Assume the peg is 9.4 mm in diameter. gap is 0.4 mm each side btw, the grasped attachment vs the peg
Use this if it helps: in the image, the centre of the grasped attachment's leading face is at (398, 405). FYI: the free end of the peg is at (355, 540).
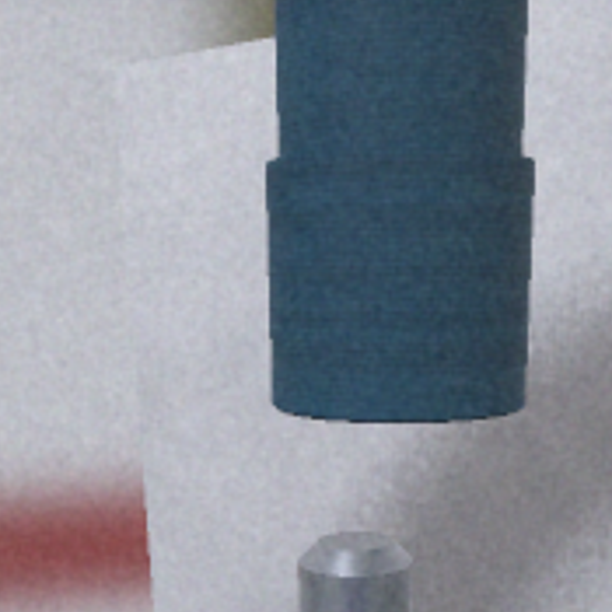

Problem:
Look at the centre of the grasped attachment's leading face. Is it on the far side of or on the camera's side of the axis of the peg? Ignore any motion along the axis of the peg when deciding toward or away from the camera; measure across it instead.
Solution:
Far side
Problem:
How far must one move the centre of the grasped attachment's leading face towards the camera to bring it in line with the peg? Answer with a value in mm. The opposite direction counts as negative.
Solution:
2.3
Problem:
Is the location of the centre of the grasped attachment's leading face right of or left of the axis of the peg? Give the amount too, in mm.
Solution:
Right, 3.5 mm
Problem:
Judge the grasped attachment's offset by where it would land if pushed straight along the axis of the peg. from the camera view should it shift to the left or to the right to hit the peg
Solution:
to the left
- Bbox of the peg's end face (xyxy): [317, 531, 393, 550]
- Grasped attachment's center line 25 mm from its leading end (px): (400, 63)
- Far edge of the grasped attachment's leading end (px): (396, 390)
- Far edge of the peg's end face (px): (356, 531)
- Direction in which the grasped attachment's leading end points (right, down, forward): [0.00, 0.96, 0.28]
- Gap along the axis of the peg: 10.6 mm
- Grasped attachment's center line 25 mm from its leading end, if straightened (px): (400, 63)
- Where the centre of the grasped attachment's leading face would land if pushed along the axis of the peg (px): (397, 533)
